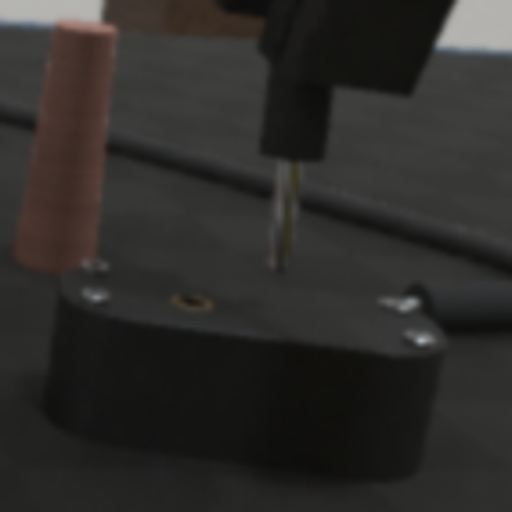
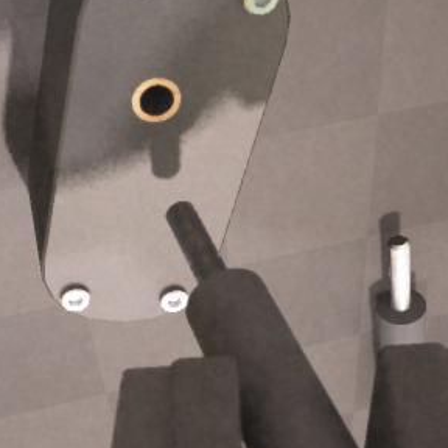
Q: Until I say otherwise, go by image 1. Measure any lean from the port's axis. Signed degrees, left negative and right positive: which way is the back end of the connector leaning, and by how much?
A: -3°

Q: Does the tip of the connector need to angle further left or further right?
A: Further left

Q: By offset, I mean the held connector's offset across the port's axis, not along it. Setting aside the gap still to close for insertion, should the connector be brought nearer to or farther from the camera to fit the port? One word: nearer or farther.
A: nearer

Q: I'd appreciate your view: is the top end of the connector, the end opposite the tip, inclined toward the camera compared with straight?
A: No

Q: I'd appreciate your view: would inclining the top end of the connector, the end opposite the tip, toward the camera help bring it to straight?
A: Yes

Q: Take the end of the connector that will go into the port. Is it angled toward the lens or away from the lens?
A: Toward the lens

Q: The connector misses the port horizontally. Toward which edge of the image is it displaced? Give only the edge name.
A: right

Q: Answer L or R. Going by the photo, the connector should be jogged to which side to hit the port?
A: L
